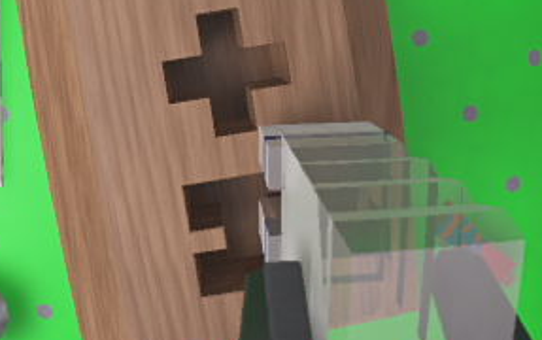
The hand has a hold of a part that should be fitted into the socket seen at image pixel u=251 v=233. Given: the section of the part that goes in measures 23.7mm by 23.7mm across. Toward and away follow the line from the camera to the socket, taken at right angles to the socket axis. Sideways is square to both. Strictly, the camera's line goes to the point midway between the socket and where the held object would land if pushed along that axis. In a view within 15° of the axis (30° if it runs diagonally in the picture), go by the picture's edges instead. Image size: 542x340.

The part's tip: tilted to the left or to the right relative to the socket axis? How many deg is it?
right, 2°

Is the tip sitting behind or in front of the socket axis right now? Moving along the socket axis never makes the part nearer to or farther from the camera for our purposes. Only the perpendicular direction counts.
in front

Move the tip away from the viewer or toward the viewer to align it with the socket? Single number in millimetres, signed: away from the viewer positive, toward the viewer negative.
6.4

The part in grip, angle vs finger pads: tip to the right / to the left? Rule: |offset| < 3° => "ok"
ok

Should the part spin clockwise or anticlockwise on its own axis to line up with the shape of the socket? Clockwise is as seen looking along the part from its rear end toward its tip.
anticlockwise

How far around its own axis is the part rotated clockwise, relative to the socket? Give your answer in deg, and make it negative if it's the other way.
8

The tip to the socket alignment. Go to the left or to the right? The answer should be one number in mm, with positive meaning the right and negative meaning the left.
-17.8

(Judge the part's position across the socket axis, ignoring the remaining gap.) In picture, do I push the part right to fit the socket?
No

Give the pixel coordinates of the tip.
(314, 177)

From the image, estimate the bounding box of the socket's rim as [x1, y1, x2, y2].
[186, 168, 315, 295]

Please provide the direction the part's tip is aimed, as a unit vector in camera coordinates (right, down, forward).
[0.10, -0.07, 0.99]

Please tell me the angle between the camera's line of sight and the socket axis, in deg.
18°

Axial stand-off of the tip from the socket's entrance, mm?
4.7 mm

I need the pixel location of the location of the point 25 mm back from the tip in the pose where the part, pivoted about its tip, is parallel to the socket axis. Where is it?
(338, 206)

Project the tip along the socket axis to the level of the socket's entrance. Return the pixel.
(310, 172)

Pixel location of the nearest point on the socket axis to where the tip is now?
(253, 240)
